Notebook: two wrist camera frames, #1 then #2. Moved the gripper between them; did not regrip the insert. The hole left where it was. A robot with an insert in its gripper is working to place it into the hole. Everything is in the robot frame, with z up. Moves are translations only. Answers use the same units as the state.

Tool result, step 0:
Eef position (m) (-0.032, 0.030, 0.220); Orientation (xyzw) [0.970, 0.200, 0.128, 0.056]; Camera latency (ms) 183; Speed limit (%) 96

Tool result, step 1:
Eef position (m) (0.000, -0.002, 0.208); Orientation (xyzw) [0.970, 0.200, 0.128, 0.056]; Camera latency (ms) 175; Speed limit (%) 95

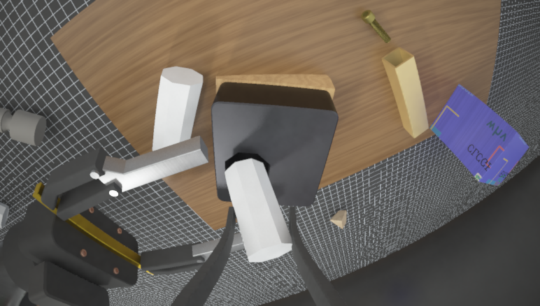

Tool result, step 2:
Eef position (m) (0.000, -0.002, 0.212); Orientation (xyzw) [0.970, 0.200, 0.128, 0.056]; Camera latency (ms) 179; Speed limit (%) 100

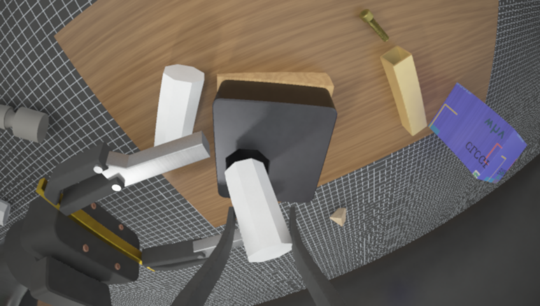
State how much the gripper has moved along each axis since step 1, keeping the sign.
(0.000, 0.000, 0.004)
